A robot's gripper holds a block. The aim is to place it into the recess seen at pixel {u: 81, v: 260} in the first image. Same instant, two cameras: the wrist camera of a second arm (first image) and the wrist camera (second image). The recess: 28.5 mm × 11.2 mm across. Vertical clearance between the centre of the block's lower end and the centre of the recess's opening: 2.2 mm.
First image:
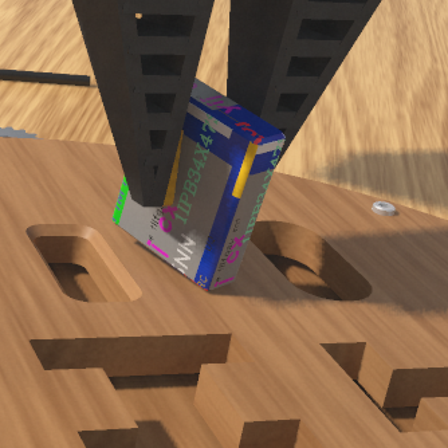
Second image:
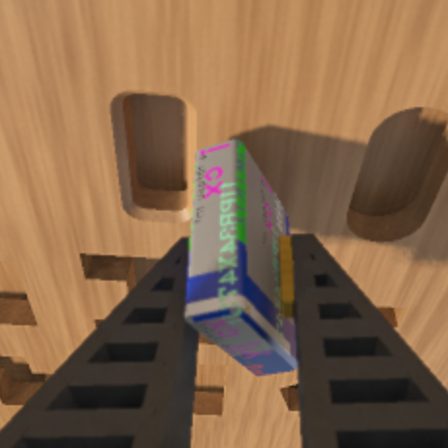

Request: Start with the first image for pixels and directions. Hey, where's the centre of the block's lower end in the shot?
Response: [171, 252]
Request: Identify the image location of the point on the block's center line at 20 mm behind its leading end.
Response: [201, 158]
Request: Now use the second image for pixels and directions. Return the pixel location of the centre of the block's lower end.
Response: [245, 184]
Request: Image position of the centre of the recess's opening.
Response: [156, 164]
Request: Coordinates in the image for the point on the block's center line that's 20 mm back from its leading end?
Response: [247, 282]
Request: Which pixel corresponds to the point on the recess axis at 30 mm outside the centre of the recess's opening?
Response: [123, 304]
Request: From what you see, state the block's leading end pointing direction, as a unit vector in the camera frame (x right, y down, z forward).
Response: [-0.04, -0.77, 0.63]
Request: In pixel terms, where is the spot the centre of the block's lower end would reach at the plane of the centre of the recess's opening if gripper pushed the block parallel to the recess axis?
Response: [246, 176]
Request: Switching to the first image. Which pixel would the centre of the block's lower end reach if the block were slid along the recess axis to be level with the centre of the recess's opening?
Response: [169, 263]
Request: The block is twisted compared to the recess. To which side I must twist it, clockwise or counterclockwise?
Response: Clockwise
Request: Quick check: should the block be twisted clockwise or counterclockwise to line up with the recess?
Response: clockwise
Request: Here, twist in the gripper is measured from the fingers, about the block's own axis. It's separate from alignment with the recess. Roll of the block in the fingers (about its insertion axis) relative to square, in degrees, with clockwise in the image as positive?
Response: -19.8°
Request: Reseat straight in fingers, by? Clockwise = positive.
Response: +19.8°
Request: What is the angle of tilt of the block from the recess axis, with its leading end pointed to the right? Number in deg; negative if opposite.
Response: -6.0
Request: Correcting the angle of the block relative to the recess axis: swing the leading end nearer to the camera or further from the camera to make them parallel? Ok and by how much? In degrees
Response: 6.2 degrees nearer
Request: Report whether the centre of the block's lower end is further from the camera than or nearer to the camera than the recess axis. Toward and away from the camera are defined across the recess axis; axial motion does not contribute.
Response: Further
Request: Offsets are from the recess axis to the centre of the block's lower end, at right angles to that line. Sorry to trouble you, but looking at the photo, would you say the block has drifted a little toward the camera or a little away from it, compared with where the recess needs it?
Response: away
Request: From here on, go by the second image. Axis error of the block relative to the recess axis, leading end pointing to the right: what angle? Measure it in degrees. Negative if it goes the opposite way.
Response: -3.7
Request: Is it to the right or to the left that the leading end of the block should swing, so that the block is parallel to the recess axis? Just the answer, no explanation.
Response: Right
